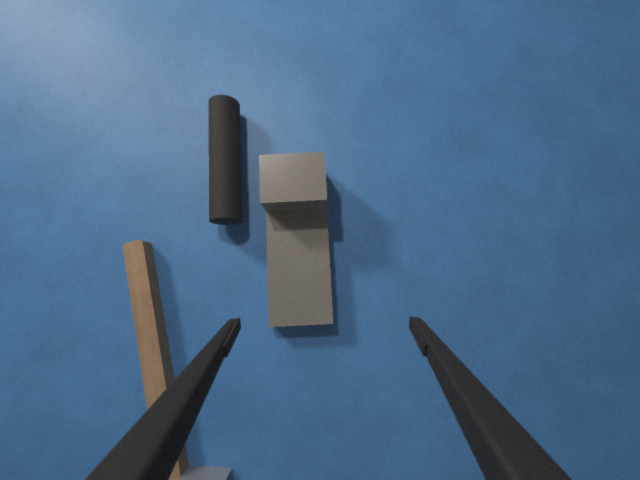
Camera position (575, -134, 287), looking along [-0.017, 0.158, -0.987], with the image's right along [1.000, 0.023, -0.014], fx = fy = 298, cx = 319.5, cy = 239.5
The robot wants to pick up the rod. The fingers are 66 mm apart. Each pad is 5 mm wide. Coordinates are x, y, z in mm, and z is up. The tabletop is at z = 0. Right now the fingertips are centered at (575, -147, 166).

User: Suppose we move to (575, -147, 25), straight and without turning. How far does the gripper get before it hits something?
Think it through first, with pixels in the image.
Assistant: Path of the gripper's tip: (324, 322) to (324, 303)
Height above the table: 166 mm to 25 mm
Nothing is in the way.
Answer: All the way
